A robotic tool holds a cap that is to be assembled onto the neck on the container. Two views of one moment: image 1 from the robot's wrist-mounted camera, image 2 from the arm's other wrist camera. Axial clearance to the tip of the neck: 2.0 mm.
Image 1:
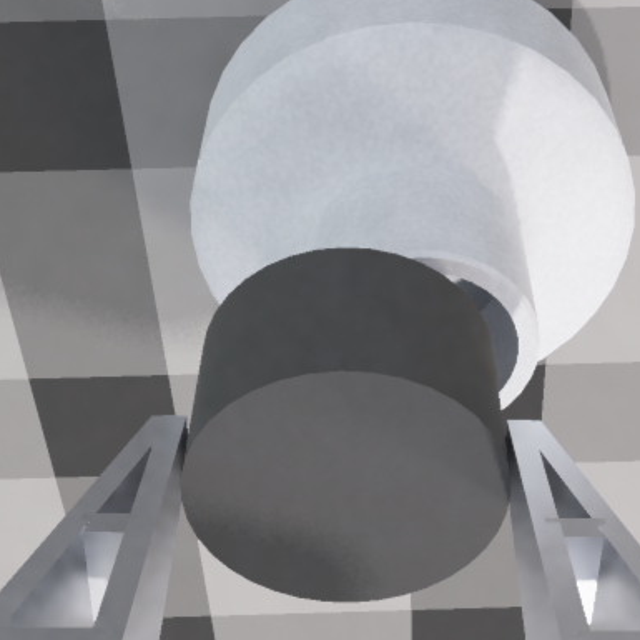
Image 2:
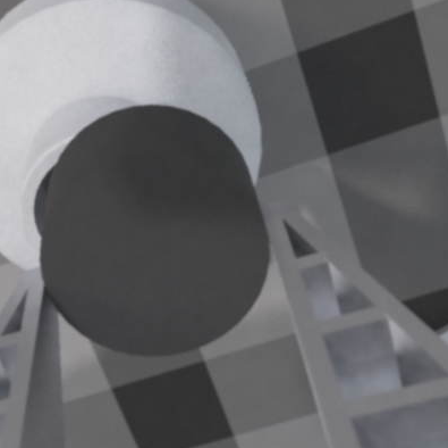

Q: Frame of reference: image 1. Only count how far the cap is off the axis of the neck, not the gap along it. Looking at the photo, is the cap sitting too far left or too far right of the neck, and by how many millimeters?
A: Too far left, 7.9 mm
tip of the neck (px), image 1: (420, 352)
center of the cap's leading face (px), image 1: (348, 365)
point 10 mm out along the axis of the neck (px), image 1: (423, 413)
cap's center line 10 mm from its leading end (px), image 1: (347, 428)
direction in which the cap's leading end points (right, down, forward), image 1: [-0.02, -0.61, 0.79]
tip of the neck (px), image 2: (102, 211)
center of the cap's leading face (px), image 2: (149, 201)
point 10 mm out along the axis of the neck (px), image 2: (101, 240)
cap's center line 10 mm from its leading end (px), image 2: (151, 229)
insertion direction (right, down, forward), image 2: [0.06, -0.47, 0.88]
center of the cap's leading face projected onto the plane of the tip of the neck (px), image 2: (149, 196)
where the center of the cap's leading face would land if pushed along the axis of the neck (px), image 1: (349, 353)
